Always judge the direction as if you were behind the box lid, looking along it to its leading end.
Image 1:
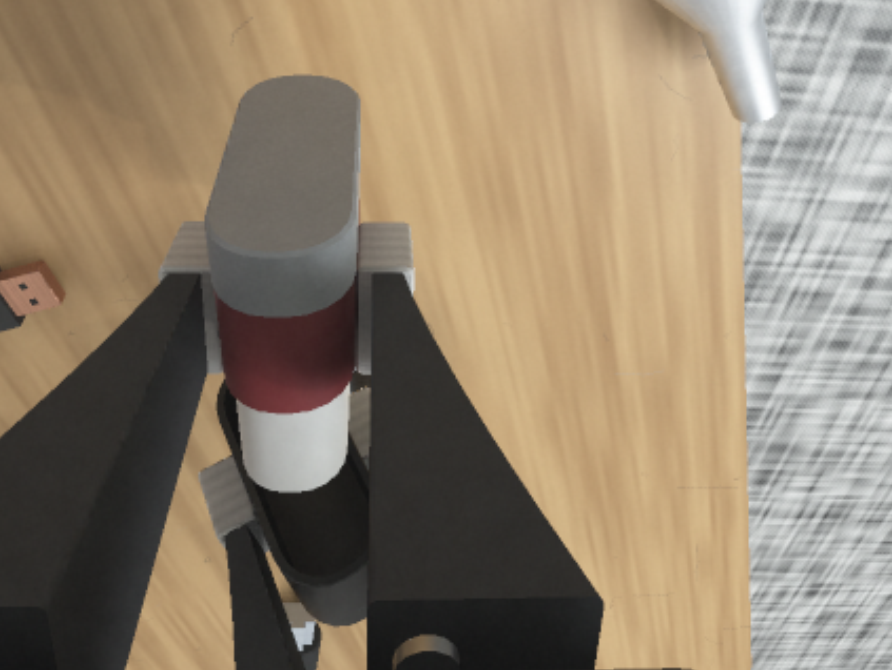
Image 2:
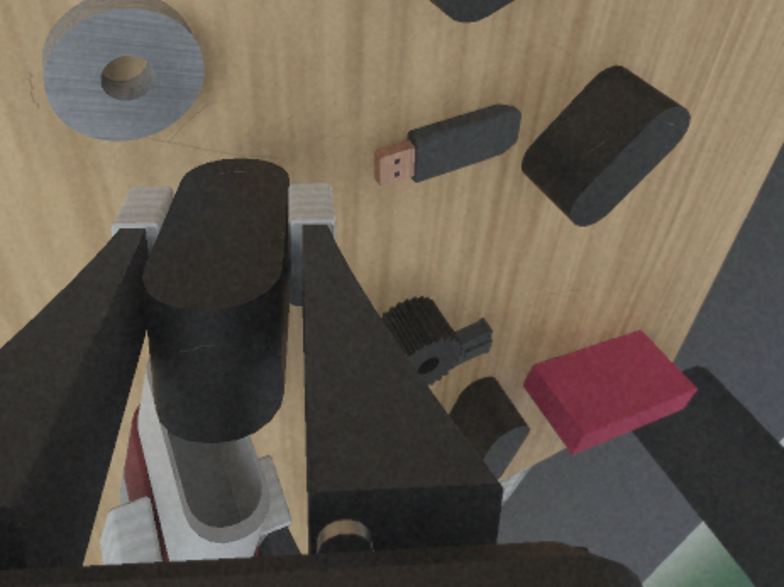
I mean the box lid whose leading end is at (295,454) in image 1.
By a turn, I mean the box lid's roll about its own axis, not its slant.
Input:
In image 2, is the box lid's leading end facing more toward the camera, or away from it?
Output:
away

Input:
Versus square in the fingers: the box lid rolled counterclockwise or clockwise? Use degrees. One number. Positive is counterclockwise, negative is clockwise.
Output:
-2

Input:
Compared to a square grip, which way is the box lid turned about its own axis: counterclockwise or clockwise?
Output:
clockwise
